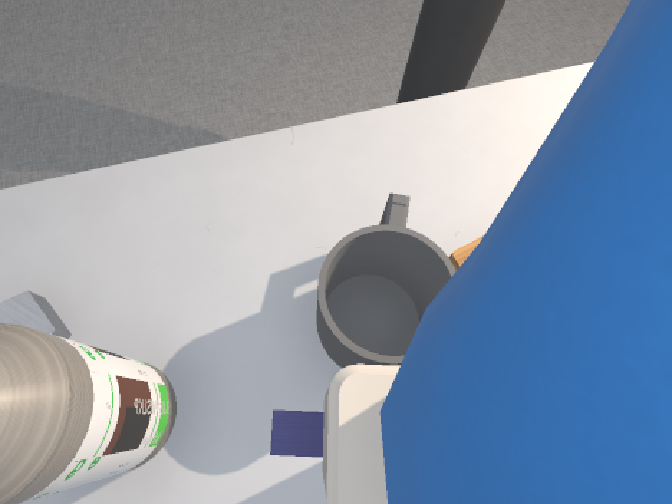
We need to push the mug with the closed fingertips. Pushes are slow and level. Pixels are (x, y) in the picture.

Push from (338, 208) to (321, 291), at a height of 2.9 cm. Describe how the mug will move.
It slides, and turns counterclockwise by about 30° (seen from above).
